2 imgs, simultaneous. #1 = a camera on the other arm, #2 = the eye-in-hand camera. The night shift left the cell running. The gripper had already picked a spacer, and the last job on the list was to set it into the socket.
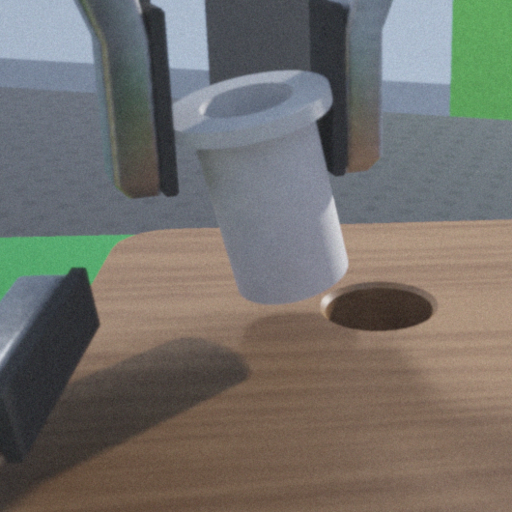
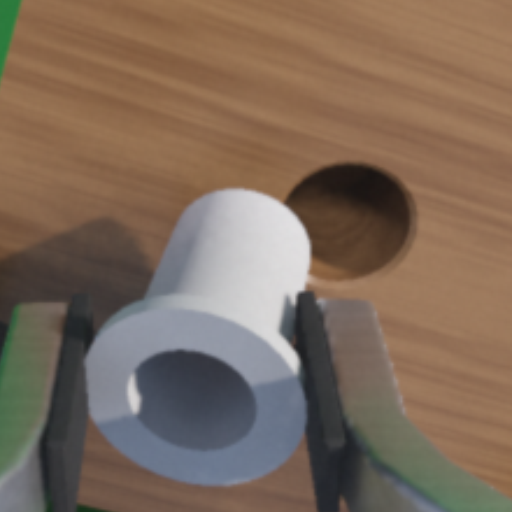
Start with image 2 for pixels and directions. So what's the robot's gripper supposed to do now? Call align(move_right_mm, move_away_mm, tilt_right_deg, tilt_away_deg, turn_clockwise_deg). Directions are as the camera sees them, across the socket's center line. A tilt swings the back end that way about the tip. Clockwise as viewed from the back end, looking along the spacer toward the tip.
align(11.6, 3.4, 13, -1, 0)

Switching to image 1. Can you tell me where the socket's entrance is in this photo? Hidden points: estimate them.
[379, 304]

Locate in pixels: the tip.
[292, 273]

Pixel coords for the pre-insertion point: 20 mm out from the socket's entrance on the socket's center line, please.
[379, 168]

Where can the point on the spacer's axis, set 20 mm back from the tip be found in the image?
[256, 135]

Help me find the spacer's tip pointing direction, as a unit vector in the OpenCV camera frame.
[0.15, 0.88, 0.45]

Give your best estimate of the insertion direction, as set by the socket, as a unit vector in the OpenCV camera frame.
[-0.02, 0.95, 0.32]

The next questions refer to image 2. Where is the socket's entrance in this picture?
[344, 227]

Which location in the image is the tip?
[240, 249]

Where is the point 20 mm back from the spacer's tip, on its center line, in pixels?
[202, 367]

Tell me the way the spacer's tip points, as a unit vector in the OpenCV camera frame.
[0.22, -0.52, 0.82]

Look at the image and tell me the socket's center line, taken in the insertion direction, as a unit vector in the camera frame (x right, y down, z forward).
[0.00, -0.49, 0.87]

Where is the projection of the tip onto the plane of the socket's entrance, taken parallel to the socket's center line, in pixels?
[238, 220]

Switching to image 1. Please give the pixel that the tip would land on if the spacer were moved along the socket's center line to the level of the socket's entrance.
[294, 318]

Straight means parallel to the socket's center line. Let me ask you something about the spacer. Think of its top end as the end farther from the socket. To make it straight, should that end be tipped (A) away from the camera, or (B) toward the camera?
A

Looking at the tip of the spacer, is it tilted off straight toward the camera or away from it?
Away
